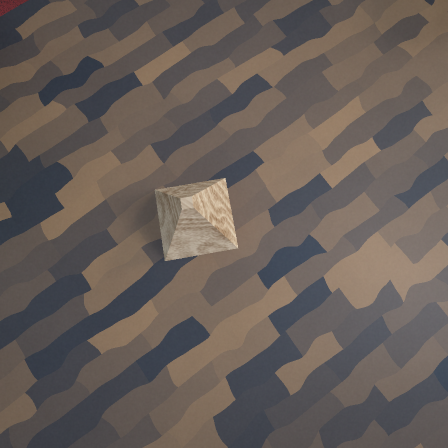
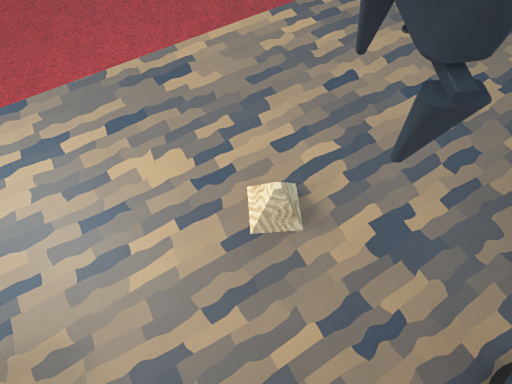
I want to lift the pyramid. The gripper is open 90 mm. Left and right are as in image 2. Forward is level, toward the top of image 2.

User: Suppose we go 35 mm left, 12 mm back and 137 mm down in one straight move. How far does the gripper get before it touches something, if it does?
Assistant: All the way
